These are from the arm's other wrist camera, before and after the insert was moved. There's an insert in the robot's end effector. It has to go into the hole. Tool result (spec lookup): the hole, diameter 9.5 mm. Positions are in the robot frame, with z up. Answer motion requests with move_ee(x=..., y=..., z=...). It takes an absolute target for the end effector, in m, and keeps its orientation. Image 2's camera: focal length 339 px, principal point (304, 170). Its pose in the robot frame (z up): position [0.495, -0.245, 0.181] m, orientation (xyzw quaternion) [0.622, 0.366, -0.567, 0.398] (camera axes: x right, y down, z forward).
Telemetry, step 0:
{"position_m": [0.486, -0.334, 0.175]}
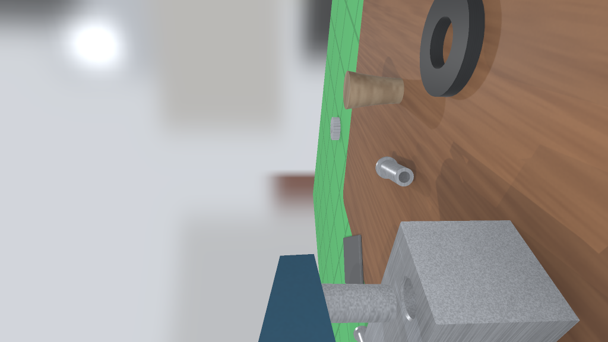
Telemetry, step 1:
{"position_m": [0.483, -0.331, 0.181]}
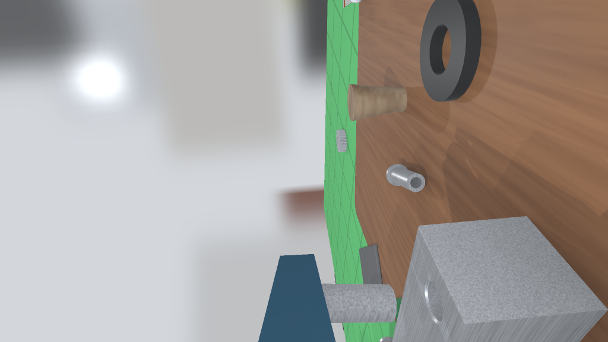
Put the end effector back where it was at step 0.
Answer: move_ee(x=0.486, y=-0.334, z=0.175)
